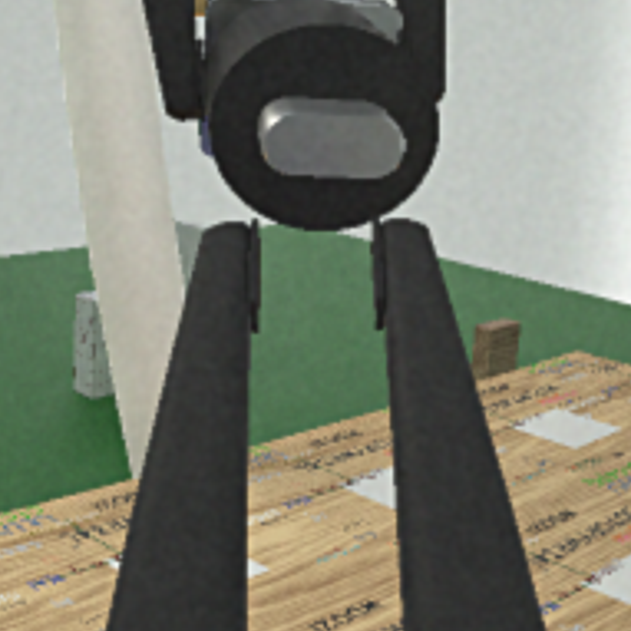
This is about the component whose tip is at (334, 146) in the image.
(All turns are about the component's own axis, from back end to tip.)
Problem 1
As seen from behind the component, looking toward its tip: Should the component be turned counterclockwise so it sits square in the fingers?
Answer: No
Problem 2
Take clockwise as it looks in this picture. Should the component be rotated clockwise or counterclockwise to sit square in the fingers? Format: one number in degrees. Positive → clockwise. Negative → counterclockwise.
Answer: -6.2
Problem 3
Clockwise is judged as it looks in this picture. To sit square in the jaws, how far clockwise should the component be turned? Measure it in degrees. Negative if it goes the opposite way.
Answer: -6.2
